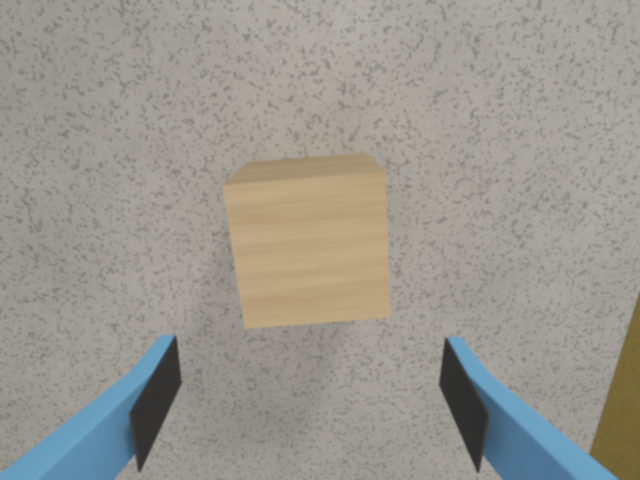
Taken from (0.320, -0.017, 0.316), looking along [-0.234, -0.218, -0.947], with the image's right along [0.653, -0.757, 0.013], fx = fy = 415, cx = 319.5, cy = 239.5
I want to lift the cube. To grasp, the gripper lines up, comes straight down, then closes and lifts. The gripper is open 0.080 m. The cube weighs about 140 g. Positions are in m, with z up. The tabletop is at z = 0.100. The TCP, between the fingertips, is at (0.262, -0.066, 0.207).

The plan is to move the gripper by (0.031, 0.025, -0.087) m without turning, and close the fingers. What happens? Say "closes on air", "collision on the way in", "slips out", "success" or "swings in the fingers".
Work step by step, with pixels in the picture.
Open fingertips: (230, 177) and (399, 180)
Their height above the table: 0.020 m
Way in: clear.
The fingers overlap it by 0.041 m from their tips.
Width at the pads: 0.061 m
Once gripped, the pads press on it head-on.
Weight: about 140 g
Center of mass: (311, 231), 0.026 m horizontally from the middle of where it's gripped
The pads can hold that.
Answer: success
